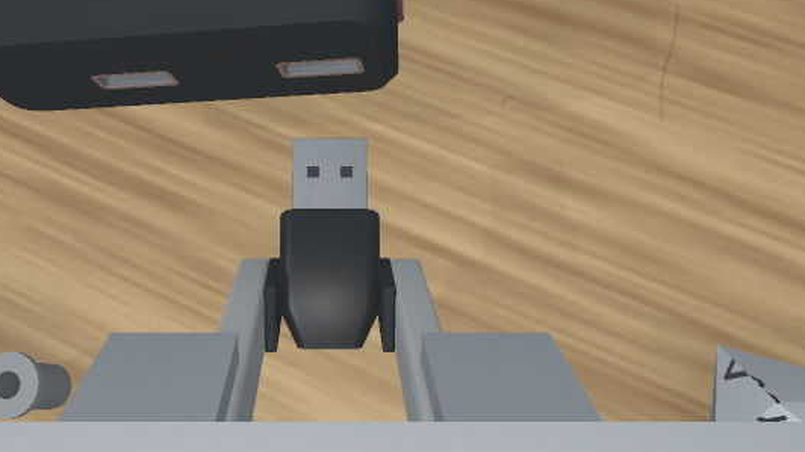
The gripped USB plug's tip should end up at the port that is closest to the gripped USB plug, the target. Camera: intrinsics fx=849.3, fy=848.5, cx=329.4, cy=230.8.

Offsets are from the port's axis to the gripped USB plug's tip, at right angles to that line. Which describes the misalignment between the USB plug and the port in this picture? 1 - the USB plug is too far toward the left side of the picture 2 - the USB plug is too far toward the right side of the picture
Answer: 2
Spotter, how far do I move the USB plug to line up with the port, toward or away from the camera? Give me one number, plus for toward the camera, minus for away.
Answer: +3.5 mm
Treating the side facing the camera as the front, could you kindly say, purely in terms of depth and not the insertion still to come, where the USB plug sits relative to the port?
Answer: Behind it
